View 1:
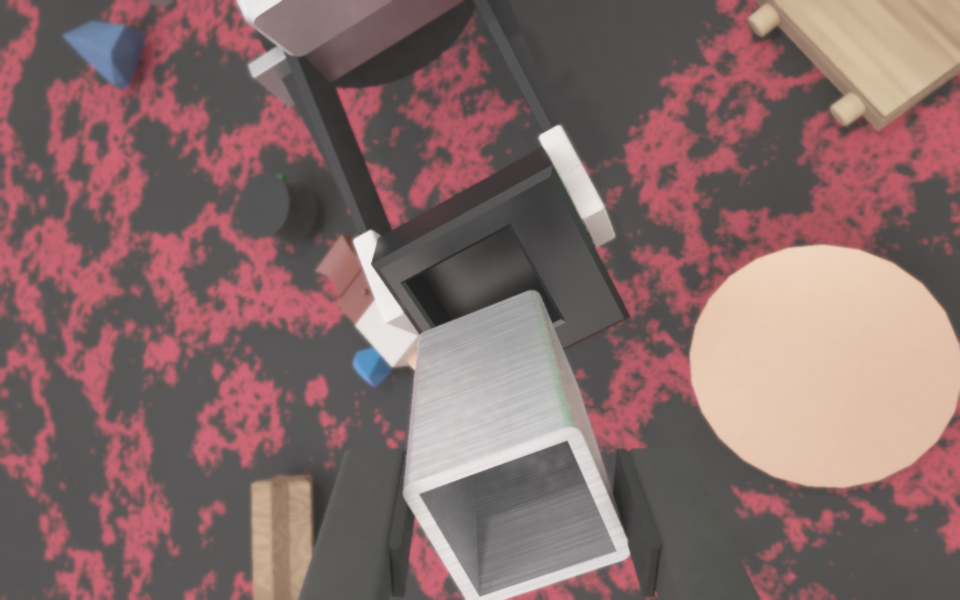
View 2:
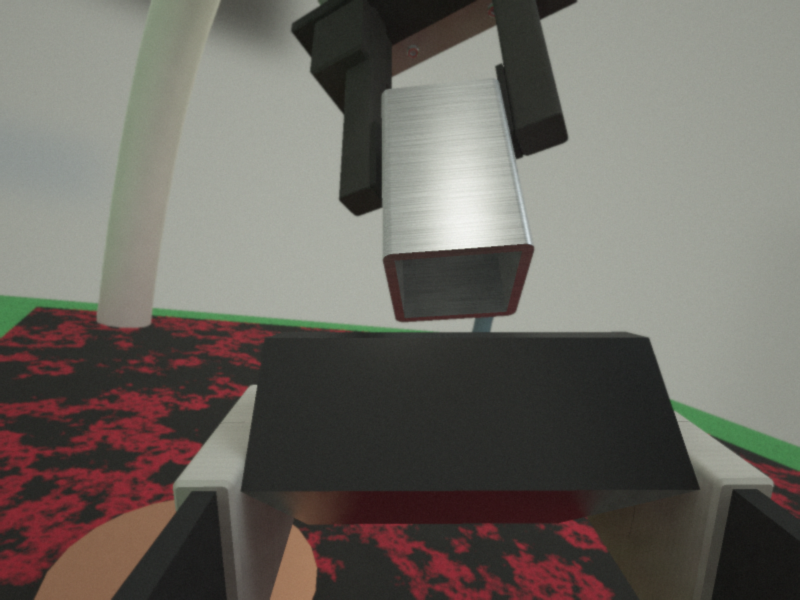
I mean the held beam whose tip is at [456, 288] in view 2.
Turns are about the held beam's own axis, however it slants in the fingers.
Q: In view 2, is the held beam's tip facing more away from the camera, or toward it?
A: toward
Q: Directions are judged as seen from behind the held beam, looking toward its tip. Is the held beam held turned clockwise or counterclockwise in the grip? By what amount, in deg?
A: 23° counterclockwise
